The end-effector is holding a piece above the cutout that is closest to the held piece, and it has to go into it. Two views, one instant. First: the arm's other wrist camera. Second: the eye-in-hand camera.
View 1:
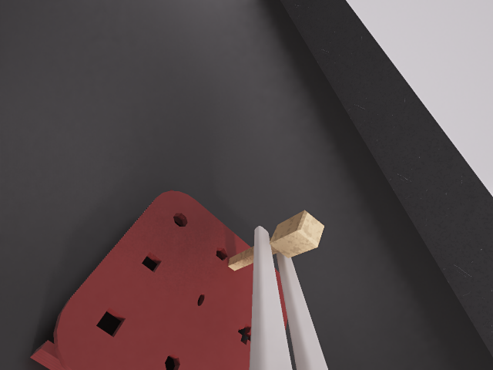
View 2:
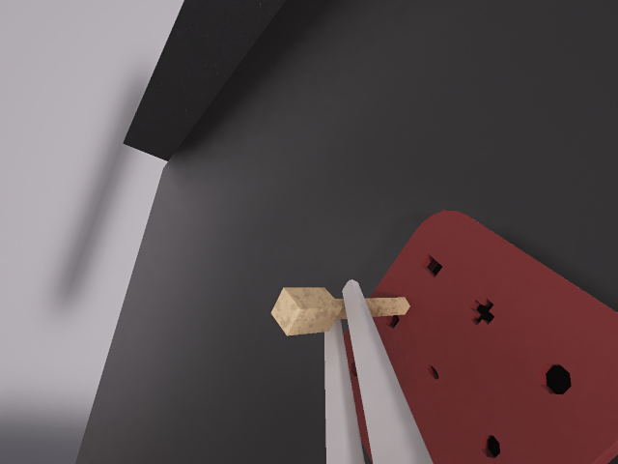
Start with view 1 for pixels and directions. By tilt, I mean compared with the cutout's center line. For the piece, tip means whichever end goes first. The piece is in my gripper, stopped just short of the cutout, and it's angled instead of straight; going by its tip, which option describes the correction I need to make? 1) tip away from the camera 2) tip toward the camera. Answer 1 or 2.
2
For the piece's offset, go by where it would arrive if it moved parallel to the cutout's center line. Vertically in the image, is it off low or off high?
Low
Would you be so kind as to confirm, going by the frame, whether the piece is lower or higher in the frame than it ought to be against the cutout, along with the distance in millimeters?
Lower, 8.3 mm
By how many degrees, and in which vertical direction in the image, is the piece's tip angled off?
2.4° up
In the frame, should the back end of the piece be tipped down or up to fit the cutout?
up
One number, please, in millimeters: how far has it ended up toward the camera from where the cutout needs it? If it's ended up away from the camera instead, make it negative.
-2.9 mm
